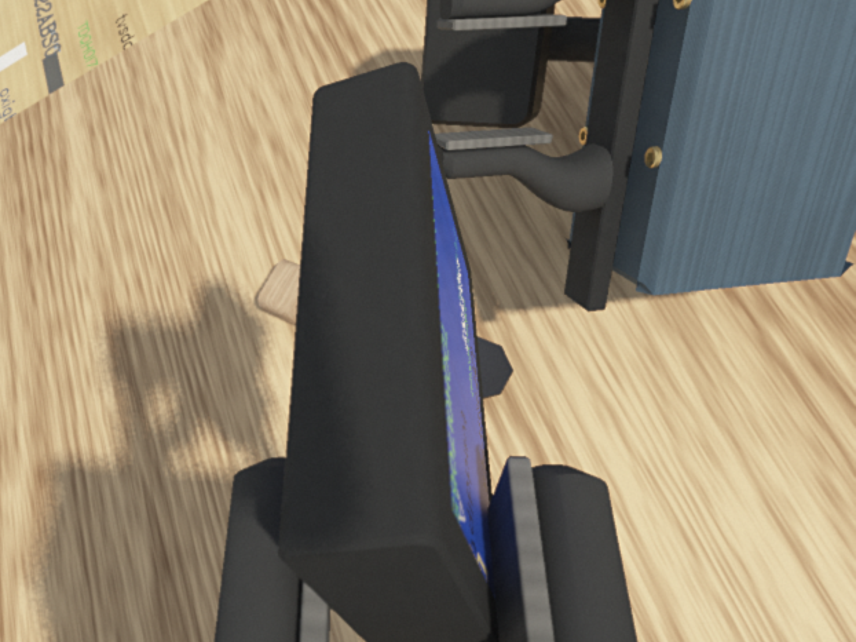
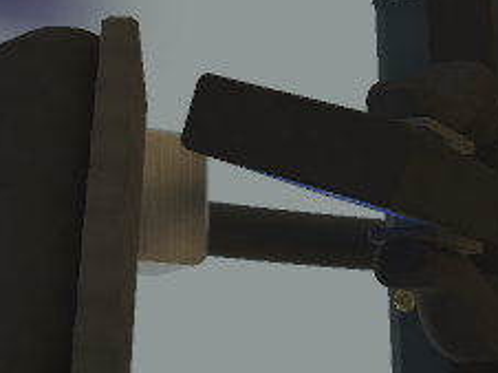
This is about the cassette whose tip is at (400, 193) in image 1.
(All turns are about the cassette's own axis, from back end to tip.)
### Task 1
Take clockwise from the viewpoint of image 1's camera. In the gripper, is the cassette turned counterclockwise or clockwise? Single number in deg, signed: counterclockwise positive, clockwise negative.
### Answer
18
